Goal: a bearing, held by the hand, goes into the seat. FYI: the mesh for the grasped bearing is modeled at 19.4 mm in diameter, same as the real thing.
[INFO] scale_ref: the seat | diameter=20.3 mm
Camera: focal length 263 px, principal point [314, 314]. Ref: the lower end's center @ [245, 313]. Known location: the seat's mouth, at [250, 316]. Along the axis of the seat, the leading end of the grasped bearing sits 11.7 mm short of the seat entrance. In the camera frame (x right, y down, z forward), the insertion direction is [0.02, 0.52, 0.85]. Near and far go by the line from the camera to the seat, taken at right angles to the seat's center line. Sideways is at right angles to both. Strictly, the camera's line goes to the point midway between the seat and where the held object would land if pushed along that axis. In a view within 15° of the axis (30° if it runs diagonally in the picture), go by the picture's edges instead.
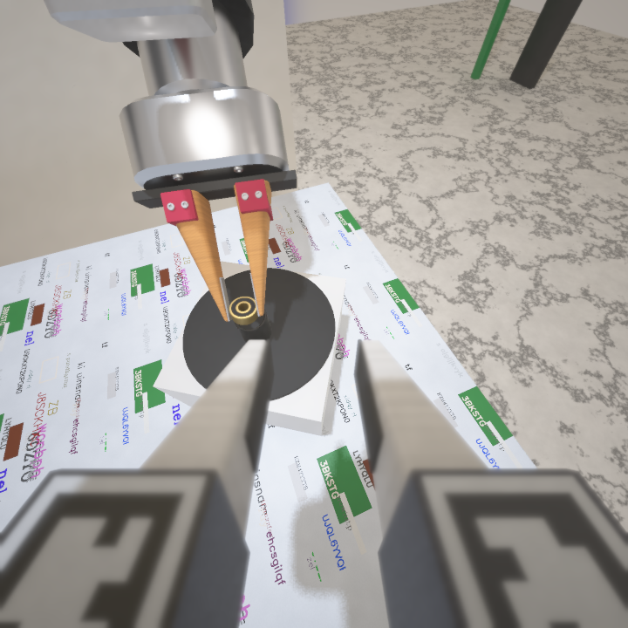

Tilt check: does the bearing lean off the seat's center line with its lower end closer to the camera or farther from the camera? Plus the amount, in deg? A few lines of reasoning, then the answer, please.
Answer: Lower end at [245, 313]
10 mm back along its center line: [242, 305]
If it were straight, that would be at [241, 305]
The difference has a component of 0.3 px farther from the camera
At about 1.18 px/mm, that's 0.3 / 1.18 = 0.3 mm
Its back end leans asin(0.3 / 10) = 2° that way, so its lower end points closer to the camera
Answer: closer, 2°
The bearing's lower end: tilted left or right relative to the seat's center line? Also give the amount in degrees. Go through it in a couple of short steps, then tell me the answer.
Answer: Lower end at [245, 313]
10 mm back along its center line: [242, 305]
If it were straight, that would be at [241, 305]
The difference has a component of 1.3 px right
At about 1.51 px/mm, that's 1.3 / 1.51 = 0.9 mm
Its back end leans asin(0.9 / 10) = 5° that way, so its lower end points left
Answer: left, 5°
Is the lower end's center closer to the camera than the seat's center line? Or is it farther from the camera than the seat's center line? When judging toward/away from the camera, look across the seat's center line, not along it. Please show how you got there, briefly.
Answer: Lower end at [245, 313], seat at [250, 316]
Gap along the axis ≈ 11.7 mm
Pushed straight in, it lands at [249, 321]
Its miss has a component of 4.1 px closer to the camera
Scale that way ≈ 1.1 px/mm
Offset = 4.1 / 1.1 = 3.7 mm
Answer: closer
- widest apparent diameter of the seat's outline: 27 px
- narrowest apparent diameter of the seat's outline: 22 px
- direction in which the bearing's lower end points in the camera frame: [-0.04, 0.57, 0.82]
